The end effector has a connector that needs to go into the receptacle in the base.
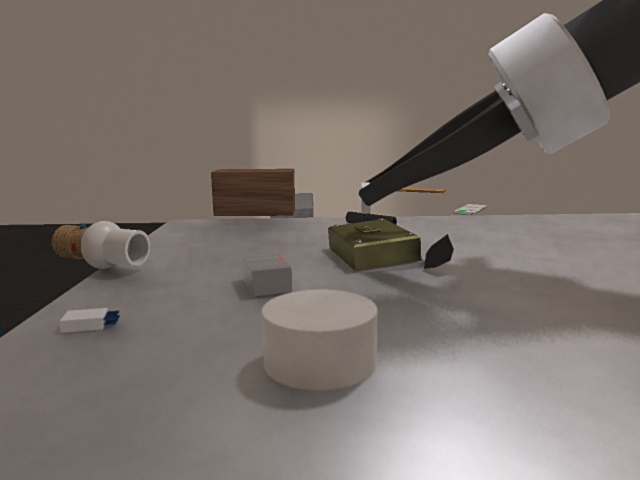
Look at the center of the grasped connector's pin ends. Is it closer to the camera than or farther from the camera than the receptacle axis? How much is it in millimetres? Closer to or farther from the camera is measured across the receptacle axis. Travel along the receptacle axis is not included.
Hard to tell from this view: probably between 4.0 mm closer and 10.0 mm farther. I'd look again from closer, or from another side.
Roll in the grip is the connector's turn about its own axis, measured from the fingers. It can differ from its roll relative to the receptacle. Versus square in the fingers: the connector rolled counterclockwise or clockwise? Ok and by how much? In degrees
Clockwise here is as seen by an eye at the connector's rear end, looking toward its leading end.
Unclear from this view: probably between 10.0° clockwise and 22.0° counterclockwise. A closer look or another angle would help.
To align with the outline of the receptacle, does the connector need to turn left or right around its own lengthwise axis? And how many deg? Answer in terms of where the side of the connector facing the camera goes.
Hard to tell from this view: probably between 13.0° right and 45.0° right. I'd look again from closer, or from another side.
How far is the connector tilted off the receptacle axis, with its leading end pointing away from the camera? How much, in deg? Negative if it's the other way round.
+7.7
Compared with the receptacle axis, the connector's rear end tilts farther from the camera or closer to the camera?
Closer
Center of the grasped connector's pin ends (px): (365, 218)
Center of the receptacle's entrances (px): (367, 227)
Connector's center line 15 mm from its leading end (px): (365, 198)
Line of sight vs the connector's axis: 70.3°
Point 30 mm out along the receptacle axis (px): (364, 187)
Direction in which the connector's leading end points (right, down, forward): [0.05, 0.93, 0.37]
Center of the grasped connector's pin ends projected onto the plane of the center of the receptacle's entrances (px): (366, 228)
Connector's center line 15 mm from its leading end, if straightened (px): (364, 197)
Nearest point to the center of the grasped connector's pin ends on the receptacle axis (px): (366, 217)
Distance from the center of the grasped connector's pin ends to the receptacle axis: 1.8 mm
